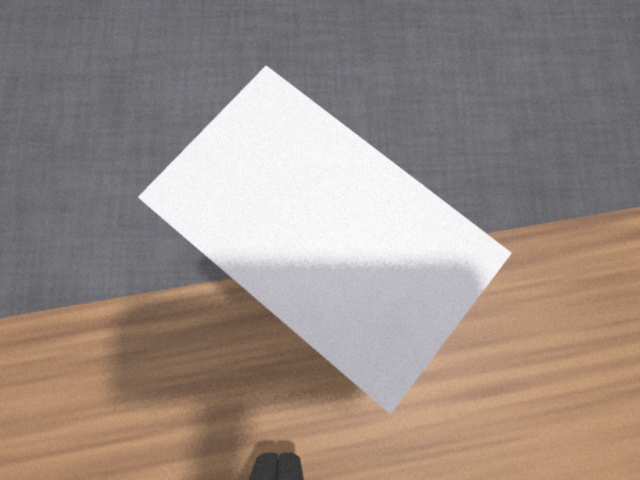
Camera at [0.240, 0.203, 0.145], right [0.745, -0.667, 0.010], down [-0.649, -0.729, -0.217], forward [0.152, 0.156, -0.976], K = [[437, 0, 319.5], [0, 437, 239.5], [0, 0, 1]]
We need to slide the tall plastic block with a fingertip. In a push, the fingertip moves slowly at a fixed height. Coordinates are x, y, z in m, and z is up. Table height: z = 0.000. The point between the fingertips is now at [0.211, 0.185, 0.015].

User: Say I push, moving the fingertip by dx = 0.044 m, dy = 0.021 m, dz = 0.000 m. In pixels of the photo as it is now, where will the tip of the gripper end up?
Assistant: [345, 294]

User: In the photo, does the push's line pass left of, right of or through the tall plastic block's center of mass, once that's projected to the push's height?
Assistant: Right of it

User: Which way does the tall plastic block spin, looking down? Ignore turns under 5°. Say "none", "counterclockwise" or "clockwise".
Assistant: counterclockwise
